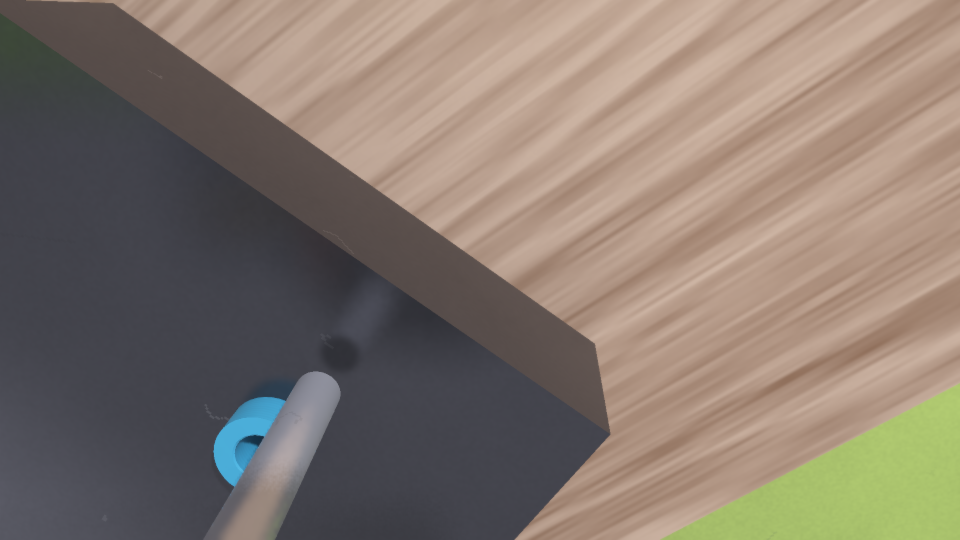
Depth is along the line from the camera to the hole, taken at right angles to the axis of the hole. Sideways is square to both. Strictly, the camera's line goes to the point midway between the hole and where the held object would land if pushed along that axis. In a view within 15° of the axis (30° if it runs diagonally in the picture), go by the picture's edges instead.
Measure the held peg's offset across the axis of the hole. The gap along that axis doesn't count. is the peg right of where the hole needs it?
yes

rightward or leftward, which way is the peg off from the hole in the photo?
rightward

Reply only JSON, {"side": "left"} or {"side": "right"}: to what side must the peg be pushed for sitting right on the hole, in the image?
{"side": "left"}

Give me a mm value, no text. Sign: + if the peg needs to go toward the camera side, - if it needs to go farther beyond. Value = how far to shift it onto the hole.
-12.7

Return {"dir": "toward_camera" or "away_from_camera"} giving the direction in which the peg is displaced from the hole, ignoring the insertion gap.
{"dir": "toward_camera"}
